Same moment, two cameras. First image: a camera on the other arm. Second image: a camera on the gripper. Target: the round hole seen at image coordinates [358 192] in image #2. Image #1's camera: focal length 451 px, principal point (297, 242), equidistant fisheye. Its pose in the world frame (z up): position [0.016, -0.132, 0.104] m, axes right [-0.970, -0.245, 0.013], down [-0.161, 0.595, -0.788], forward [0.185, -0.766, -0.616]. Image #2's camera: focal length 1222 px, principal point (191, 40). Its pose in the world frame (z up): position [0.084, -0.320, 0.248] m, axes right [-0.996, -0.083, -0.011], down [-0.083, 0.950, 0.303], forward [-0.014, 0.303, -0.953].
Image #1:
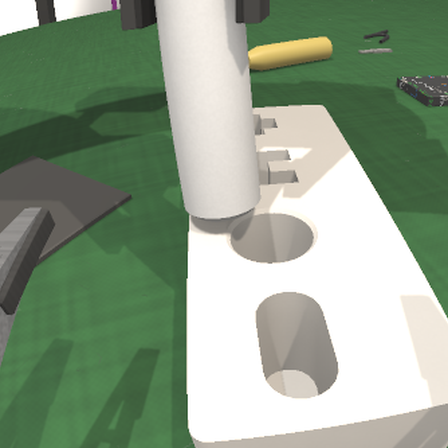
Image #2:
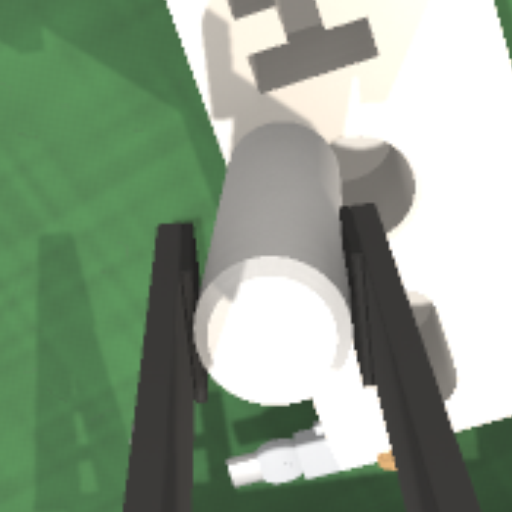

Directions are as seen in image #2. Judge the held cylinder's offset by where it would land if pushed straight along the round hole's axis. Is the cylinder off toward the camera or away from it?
toward
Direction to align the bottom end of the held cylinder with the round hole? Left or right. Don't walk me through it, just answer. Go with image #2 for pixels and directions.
right
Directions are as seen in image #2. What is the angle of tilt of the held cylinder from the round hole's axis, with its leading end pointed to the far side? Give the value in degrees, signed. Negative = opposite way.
7
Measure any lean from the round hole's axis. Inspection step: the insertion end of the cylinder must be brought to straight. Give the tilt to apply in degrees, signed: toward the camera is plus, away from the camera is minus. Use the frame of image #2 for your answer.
7°
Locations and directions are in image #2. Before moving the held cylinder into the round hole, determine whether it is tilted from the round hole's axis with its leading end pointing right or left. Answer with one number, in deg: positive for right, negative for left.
3
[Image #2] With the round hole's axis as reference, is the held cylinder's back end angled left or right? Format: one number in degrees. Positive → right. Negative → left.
-3
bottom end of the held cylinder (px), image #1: (223, 207)
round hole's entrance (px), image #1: (271, 233)
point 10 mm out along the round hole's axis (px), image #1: (271, 201)
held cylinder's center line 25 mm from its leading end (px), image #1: (212, 119)
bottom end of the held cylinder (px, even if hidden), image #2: (283, 173)
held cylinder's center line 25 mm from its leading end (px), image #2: (280, 217)
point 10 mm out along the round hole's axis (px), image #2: (364, 214)
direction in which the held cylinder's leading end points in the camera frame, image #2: [0.09, -0.19, 0.98]
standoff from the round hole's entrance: 3 mm
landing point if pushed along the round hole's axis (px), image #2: (282, 166)
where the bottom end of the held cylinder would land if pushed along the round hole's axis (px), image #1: (224, 216)
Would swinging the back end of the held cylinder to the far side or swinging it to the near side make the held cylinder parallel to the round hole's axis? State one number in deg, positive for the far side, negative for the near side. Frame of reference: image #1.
-7
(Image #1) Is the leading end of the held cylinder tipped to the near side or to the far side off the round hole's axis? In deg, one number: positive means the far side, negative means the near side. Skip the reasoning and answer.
-7
